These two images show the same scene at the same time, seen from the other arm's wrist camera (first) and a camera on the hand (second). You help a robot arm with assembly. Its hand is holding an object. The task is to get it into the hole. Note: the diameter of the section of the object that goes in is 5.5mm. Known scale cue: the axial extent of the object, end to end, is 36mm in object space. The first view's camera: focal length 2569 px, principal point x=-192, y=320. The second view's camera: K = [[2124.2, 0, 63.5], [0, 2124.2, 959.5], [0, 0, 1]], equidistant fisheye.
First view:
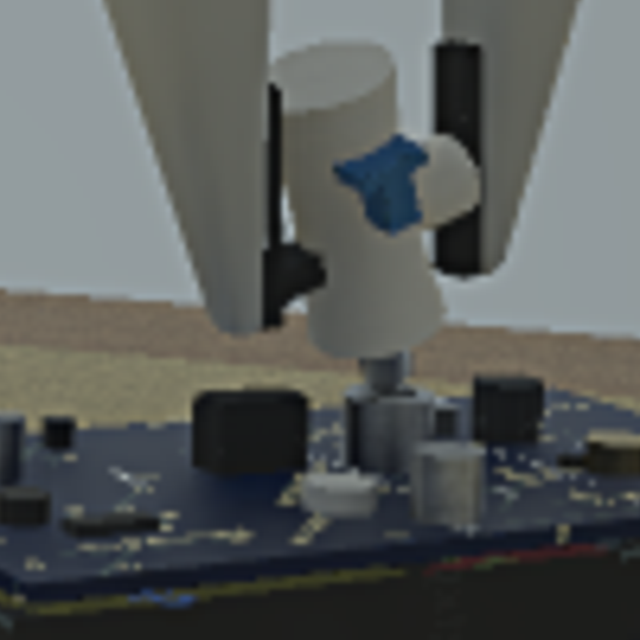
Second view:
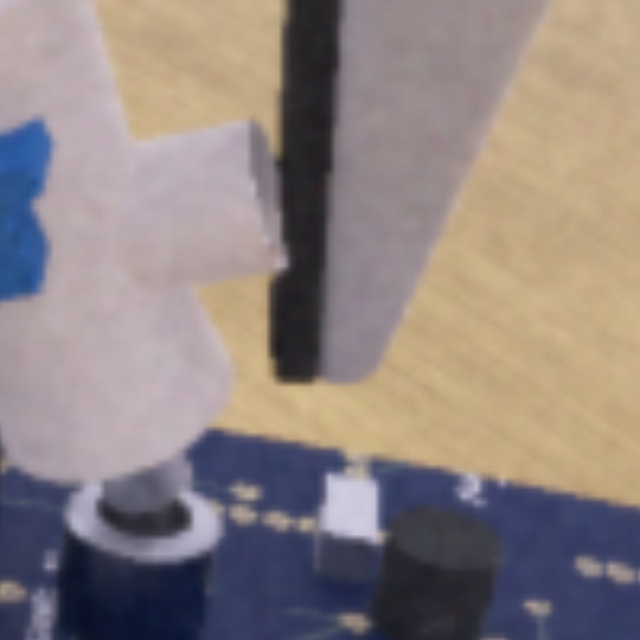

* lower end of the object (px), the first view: x=388, y=373
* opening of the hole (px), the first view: x=389, y=391
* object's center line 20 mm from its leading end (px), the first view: x=352, y=212
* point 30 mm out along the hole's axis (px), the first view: x=402, y=107
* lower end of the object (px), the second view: x=148, y=484
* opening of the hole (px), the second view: x=144, y=512
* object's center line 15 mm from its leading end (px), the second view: x=71, y=291
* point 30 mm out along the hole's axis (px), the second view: x=216, y=52
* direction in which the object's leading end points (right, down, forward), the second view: [0.31, 0.59, 0.74]
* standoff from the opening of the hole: 1.8 mm
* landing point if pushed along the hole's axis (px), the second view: x=144, y=510
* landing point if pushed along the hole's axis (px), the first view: x=387, y=390
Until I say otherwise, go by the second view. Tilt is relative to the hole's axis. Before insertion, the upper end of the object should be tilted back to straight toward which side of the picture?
Right
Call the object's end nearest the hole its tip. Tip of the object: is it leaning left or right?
Right.
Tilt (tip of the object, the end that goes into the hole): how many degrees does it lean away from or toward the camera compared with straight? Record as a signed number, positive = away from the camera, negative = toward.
11.5°
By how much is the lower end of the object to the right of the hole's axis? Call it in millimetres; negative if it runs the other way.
0.0
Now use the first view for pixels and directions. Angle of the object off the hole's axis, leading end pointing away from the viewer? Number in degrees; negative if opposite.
23.0
